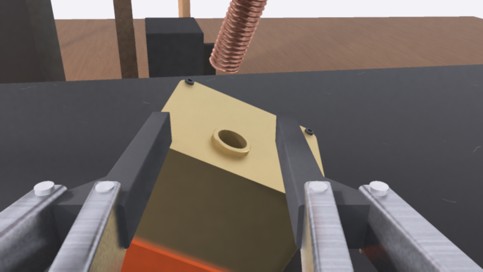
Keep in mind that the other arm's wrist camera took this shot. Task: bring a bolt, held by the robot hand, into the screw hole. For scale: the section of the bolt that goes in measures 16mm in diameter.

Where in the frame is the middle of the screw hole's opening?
x=232, y=139
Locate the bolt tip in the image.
x=223, y=64
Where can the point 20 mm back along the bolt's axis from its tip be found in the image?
x=237, y=30
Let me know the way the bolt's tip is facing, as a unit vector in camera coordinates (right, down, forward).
[-0.35, 0.69, 0.64]
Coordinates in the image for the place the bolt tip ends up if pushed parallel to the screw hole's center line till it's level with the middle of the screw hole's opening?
x=202, y=117
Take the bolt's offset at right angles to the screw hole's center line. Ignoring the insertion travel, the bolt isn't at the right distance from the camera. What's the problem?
It's too far from the camera.
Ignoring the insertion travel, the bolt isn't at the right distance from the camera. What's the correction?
Bring it closer to the camera.
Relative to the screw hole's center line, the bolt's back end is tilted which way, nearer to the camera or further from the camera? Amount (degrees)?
12.5° nearer
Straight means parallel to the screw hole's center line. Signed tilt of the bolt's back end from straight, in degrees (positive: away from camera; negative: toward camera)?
-12.5°
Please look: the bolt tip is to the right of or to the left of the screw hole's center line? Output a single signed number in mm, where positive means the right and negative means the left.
-19.7
